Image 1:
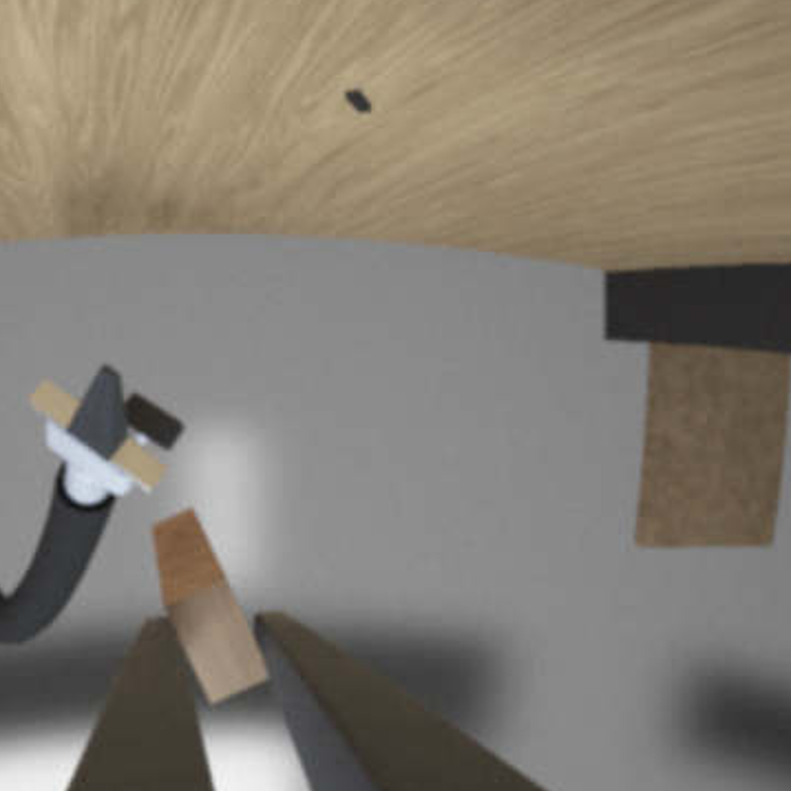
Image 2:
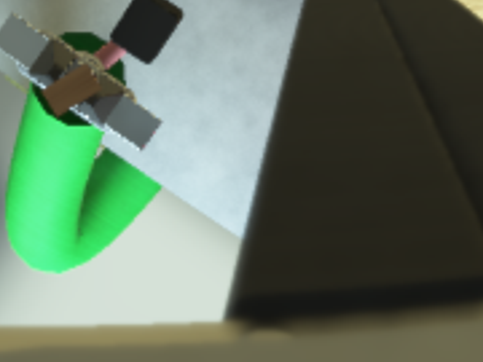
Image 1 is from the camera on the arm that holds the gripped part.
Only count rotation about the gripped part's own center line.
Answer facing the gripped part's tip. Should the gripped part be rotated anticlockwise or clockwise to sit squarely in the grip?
anticlockwise
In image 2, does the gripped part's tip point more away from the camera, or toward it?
toward
